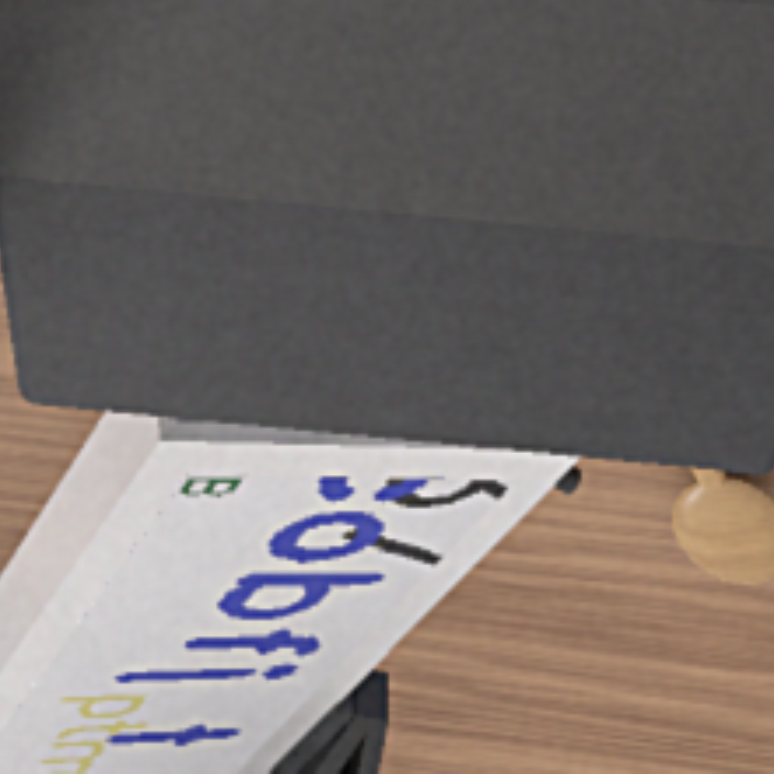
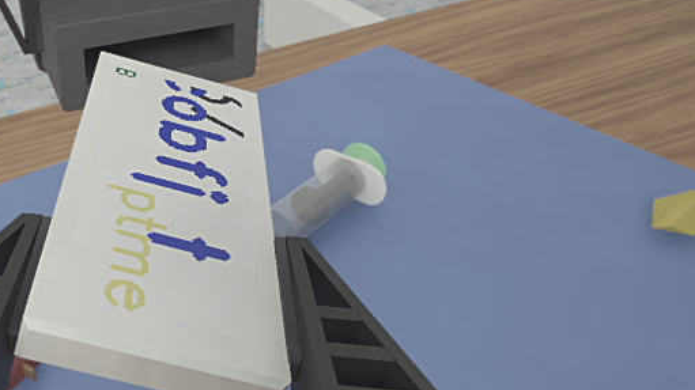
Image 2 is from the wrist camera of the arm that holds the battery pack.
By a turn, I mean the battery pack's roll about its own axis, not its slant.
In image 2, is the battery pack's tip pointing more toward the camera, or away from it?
Away
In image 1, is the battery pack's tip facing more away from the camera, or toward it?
Toward
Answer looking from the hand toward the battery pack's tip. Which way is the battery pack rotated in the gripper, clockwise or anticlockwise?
Clockwise
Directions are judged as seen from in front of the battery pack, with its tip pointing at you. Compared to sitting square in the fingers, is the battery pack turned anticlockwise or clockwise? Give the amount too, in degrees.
Anticlockwise, 12.2°
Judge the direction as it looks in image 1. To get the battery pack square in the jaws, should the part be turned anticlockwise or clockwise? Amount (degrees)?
Clockwise, 12.2°
